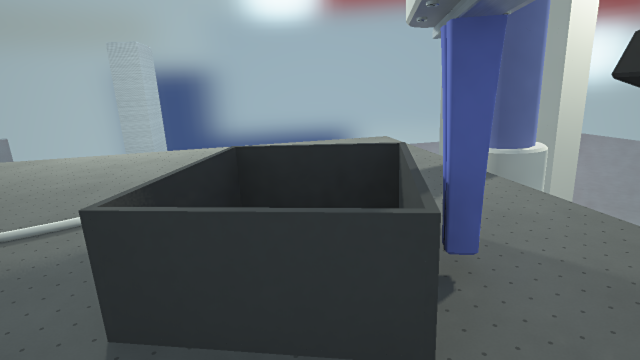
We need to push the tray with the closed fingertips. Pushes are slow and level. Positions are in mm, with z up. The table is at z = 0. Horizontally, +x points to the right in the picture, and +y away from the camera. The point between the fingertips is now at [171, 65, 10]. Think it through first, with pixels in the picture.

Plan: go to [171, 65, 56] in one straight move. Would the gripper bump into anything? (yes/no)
Path of the gripper's tip: [459, 249] to [464, 159]
Height above the table: 10 mm to 56 mm
Nothing is in the way.
Answer: no
